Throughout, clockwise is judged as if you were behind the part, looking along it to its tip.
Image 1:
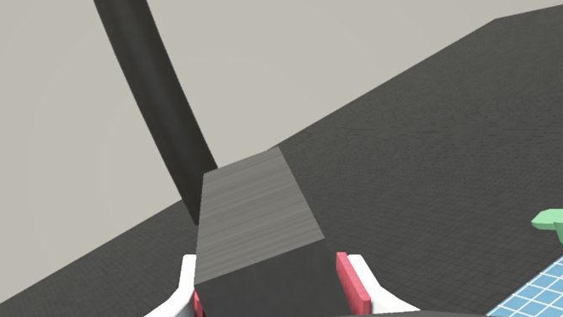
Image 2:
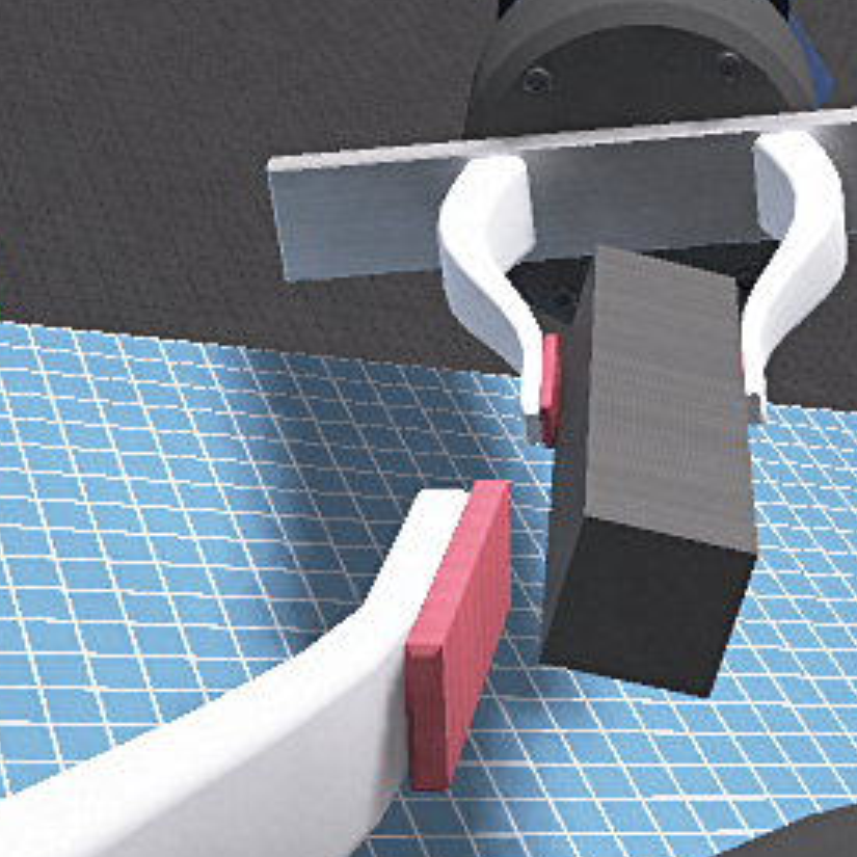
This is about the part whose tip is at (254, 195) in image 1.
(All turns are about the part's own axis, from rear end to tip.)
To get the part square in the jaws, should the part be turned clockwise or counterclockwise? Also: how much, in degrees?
clockwise, 21°
